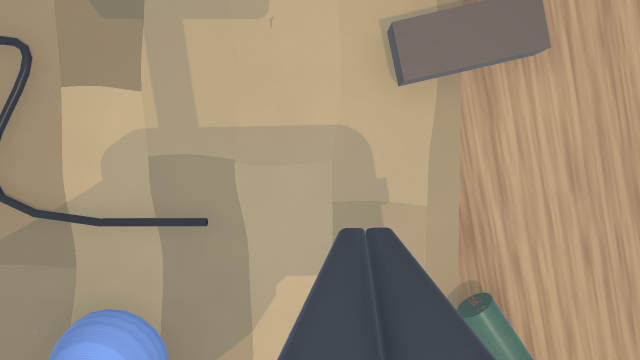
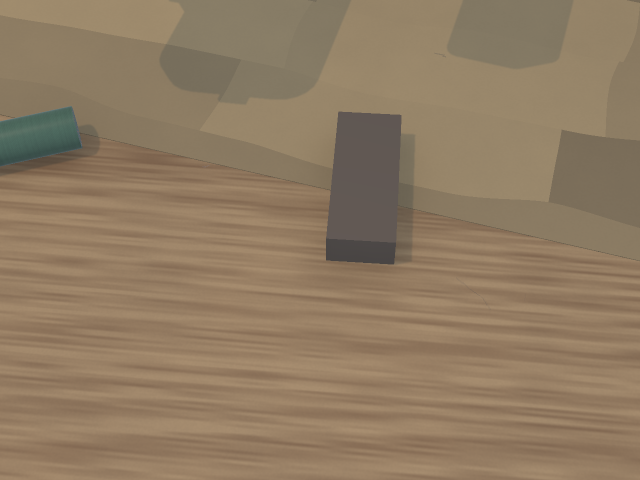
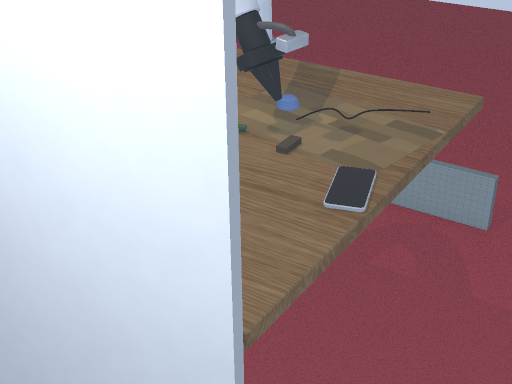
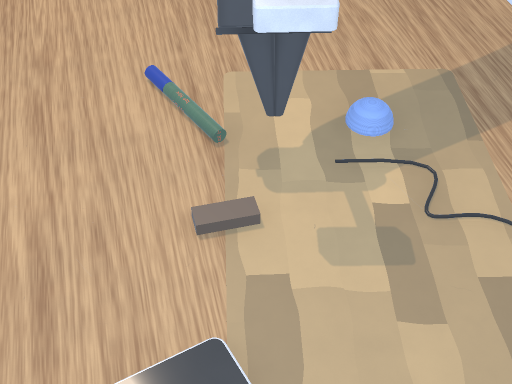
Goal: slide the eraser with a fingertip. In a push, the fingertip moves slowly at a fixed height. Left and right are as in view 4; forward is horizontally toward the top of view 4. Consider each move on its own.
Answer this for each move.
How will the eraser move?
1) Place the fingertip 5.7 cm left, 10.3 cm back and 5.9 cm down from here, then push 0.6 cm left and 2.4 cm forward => It slides, and turns clockwise by about 30° (seen from above).
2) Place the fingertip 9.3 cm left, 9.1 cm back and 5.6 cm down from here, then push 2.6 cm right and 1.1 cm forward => It slides along with almost no turn.
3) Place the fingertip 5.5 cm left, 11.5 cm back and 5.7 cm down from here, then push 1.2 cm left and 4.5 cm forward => It slides, and turns clockwise by about 40° (seen from above).
